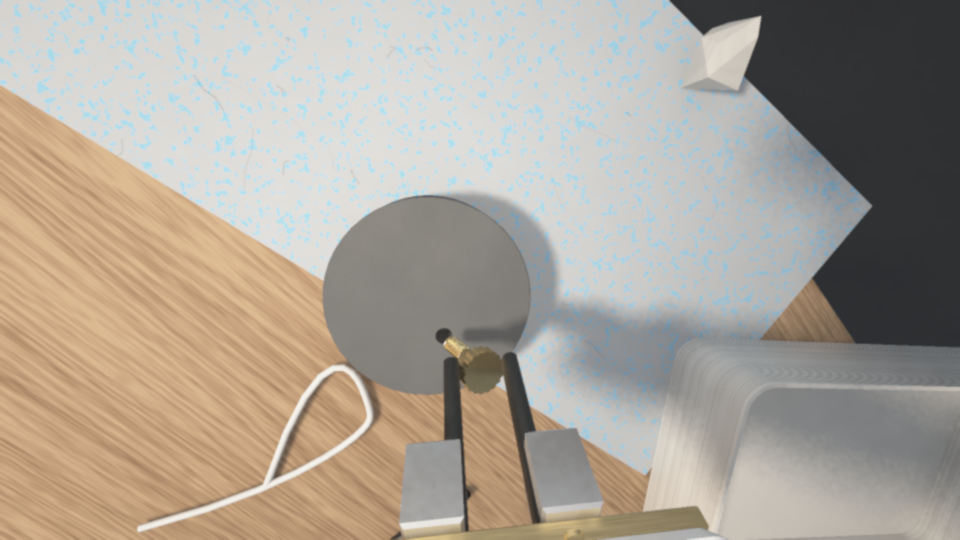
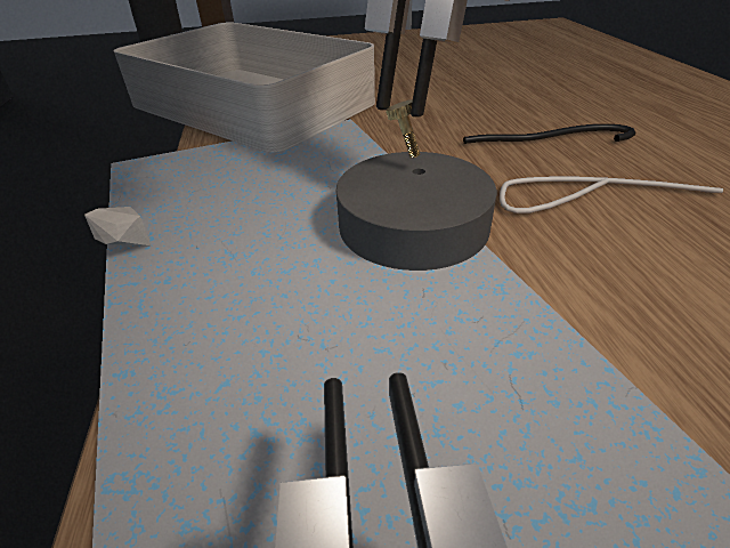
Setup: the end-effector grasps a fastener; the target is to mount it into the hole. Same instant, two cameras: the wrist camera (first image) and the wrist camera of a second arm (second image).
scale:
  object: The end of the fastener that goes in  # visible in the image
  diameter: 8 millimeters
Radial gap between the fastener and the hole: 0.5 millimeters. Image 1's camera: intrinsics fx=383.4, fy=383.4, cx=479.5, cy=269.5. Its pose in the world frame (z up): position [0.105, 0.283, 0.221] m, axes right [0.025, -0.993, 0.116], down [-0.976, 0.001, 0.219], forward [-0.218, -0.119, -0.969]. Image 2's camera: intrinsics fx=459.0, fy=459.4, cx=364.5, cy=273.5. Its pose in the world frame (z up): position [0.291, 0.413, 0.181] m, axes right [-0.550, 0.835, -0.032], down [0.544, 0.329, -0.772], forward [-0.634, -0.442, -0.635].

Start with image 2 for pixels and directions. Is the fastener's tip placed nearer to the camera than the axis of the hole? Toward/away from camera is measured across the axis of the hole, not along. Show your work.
Image 2: tip at [415, 156], hole at [418, 171]
Image 1: tip at [451, 343], hole at [444, 336]
Let g be the gap along the axis, d the offset away from image 2's camera, and s the offset to the right in image 2
s ≈ -3.1 mm
In image 2 it looks 10.3 mm out along the axis: 0.89 g + 0.45 d = 10.3
In image 1 it looks 4.1 mm out along the axis: 0.38 g + 0.85 d + 0.37 s = 4.1
Solving: g = 10.9 mm, d = 1.3 mm
Final answer: No

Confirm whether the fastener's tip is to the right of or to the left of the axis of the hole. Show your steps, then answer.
Tip at [415, 156], hole at [418, 171]
Gap along the axis ≈ 11.0 mm
Pushed straight in, it lands at [414, 170]
Its miss has a component of 4.4 px to the left
Scale that way ≈ 1.43 px/mm
Offset = 4.4 / 1.43 = 3.1 mm
Final answer: Left

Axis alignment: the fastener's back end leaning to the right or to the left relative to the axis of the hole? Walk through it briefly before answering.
Tip at [415, 156]
30 mm back along its center line: [401, 113]
If it were straight, that would be at [416, 112]
The difference has a component of 15.0 px to the left
At about 1.53 px/mm, that's 15.0 / 1.53 = 9.8 mm
Its back end leans asin(9.8 / 30) = 19° that way, so its tip points to the right
Final answer: Left

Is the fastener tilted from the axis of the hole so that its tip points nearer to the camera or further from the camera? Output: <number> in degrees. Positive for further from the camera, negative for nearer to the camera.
-9
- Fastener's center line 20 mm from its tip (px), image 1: [468, 359]
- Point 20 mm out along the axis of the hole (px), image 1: [445, 352]
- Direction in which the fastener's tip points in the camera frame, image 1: [-0.46, -0.18, 0.87]
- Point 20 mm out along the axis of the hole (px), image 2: [420, 144]
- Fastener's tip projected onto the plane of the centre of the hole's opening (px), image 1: [450, 335]
